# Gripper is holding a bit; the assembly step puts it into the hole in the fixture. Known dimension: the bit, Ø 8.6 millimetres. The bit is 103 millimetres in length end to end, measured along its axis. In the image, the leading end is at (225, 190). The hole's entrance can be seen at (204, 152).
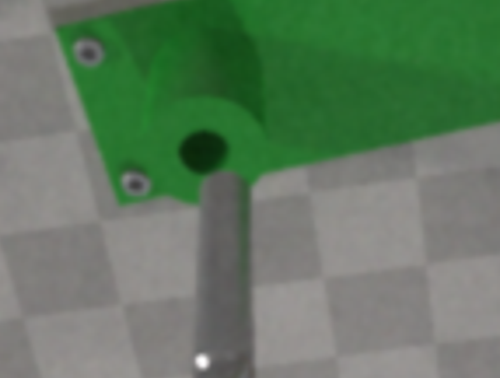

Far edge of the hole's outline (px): (203, 174)
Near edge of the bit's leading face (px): (226, 172)
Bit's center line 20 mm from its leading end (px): (224, 262)
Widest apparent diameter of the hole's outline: 52 px
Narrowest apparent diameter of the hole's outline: 44 px
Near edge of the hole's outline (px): (204, 130)
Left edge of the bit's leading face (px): (204, 190)
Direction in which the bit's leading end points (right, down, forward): [0.00, -0.50, 0.87]
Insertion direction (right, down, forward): [0.00, -0.50, 0.87]
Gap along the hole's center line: 18.2 mm
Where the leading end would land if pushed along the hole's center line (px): (226, 134)
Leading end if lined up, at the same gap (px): (202, 209)
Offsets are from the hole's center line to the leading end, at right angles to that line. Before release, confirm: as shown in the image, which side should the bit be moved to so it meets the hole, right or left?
Left
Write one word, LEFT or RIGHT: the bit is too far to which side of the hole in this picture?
RIGHT
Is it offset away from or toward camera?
Toward
